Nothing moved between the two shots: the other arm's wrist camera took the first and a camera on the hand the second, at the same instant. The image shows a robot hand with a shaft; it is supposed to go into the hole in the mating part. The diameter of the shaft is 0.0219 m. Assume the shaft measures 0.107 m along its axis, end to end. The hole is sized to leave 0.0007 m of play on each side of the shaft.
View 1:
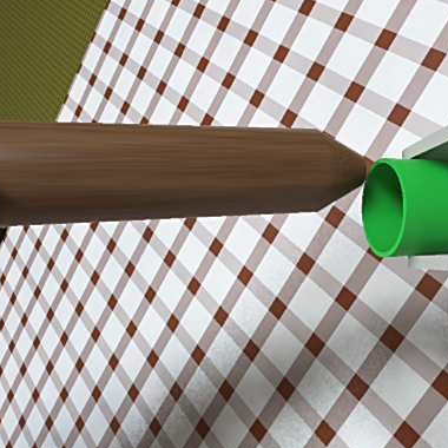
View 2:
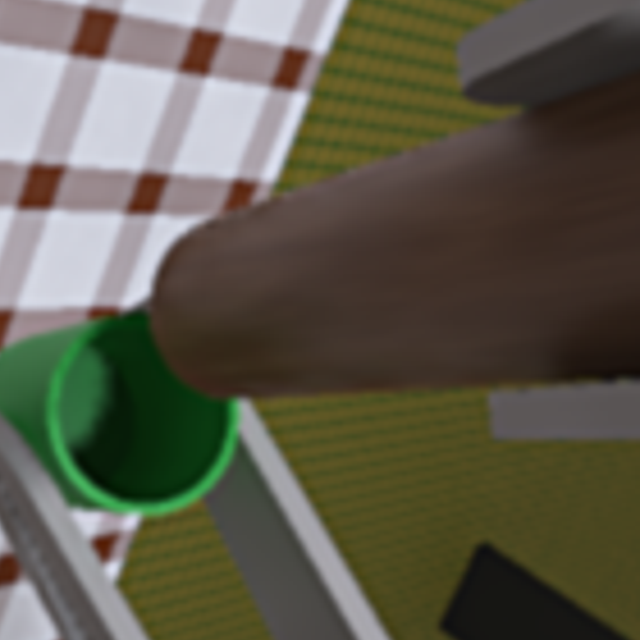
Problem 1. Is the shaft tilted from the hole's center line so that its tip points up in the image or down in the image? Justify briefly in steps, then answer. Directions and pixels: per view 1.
Tip at (360, 170)
50 mm back along its center line: (164, 172)
If it were straight, that would be at (163, 165)
The difference has a component of 7.3 px down in the image
At about 4.32 px/mm, that's 7.3 / 4.32 = 1.7 mm
Its back end leans asin(1.7 / 50) = 2° that way, so its tip points up in the image
Answer: up
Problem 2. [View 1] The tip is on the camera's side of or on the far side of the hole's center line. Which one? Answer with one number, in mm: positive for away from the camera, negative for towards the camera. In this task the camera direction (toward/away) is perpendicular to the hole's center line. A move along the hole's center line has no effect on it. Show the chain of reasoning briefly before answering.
View 1: tip at (360, 170), hole at (381, 207)
View 2: tip at (195, 315), hole at (146, 411)
Let g be the gap along the axis, d the offset away from view 1's camera, and s the offset downward in view 1
s ≈ -9.9 mm
In view 1 it looks 5.8 mm out along the axis: 0.9 g + 0.44 d + 0.02 s = 5.8
In view 2 it looks -11.5 mm across the axis (down is positive): -0.95 d + 0.3 s = -11.5
Solving: g = 2.3 mm, d = 9.0 mm
Answer: 9.0
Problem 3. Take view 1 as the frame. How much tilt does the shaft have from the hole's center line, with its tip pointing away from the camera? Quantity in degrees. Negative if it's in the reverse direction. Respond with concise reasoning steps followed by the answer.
If it were straight, the shaft would be seen about 67° from end-on
It's seen about 67° from end-on
Its back end leans 67 - 67 = 0°
Answer: 0
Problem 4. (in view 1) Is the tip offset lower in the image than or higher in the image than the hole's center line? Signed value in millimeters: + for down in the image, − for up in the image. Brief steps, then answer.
Tip at (360, 170), hole at (381, 207)
Gap along the axis ≈ 2.3 mm
Pushed straight in, it lands at (367, 170)
Its miss has a component of 36.9 px up in the image
Scale that way ≈ 3.75 px/mm
Offset = 36.9 / 3.75 = 9.8 mm
Answer: -9.8
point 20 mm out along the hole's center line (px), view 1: (306, 208)
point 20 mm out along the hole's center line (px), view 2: (211, 406)
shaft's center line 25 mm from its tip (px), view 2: (278, 299)
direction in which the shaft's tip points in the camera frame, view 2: [-0.39, 0.07, 0.92]
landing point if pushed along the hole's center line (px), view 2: (187, 317)
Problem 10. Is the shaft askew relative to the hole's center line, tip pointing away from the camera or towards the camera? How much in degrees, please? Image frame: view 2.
2° away
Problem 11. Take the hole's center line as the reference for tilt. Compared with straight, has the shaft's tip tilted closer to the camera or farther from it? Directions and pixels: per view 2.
Farther from the camera.
